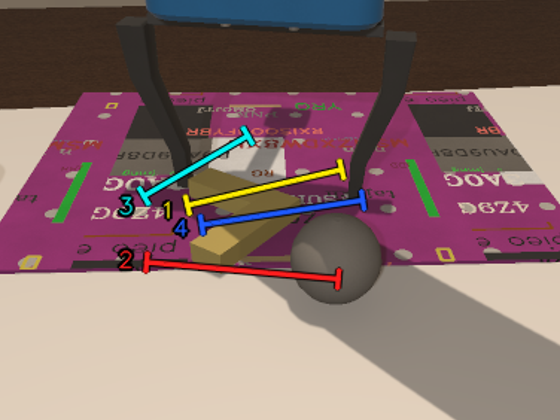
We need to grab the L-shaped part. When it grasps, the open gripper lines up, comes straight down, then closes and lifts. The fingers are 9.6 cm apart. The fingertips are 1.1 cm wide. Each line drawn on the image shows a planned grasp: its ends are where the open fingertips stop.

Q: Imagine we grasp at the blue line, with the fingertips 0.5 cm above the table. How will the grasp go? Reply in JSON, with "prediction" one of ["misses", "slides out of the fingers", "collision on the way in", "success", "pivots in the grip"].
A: {"prediction": "success"}
